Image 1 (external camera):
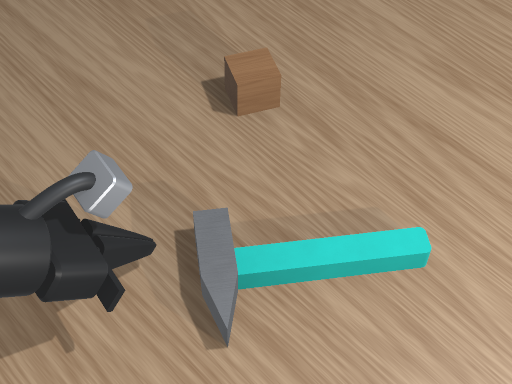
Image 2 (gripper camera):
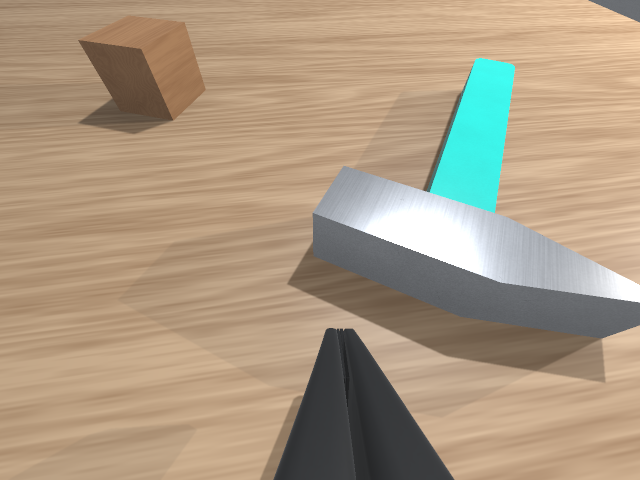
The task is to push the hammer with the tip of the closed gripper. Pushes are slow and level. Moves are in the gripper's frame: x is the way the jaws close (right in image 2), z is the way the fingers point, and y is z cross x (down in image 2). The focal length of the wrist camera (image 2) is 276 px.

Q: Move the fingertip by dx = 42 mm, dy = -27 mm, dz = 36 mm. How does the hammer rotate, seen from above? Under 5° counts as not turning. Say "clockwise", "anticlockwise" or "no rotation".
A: no rotation

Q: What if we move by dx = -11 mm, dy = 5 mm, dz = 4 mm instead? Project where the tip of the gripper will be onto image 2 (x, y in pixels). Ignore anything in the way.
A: (305, 348)
